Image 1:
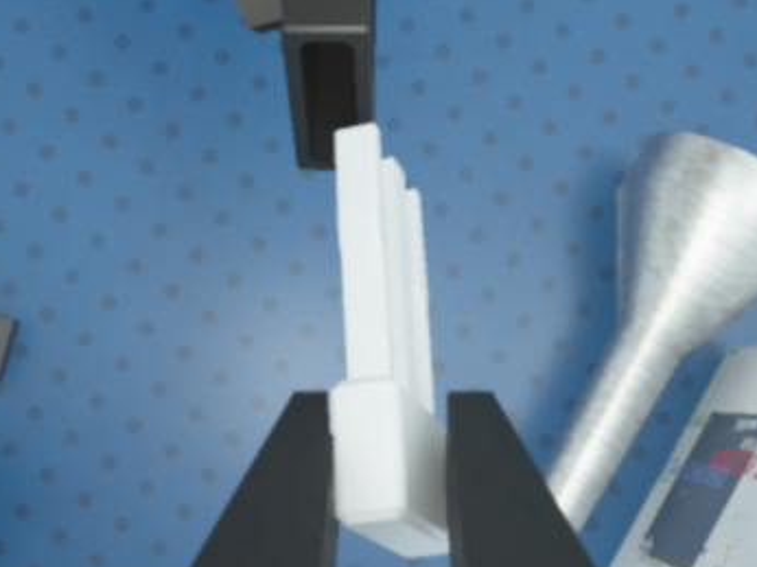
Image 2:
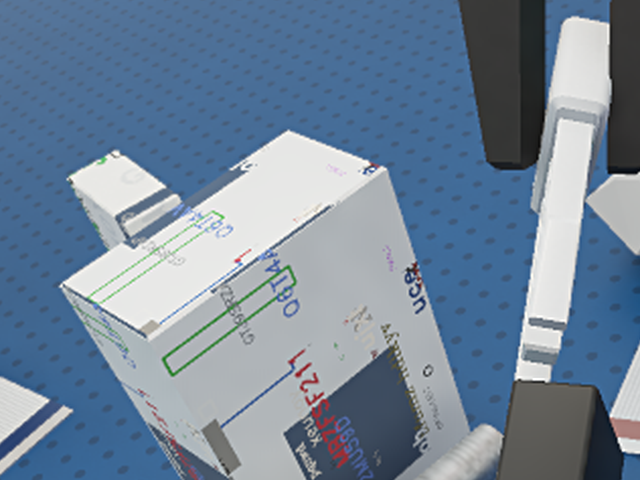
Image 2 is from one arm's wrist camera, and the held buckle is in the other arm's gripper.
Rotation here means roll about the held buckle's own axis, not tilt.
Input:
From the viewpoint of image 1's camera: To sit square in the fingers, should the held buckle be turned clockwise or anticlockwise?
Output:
clockwise
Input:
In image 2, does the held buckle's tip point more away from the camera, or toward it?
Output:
toward
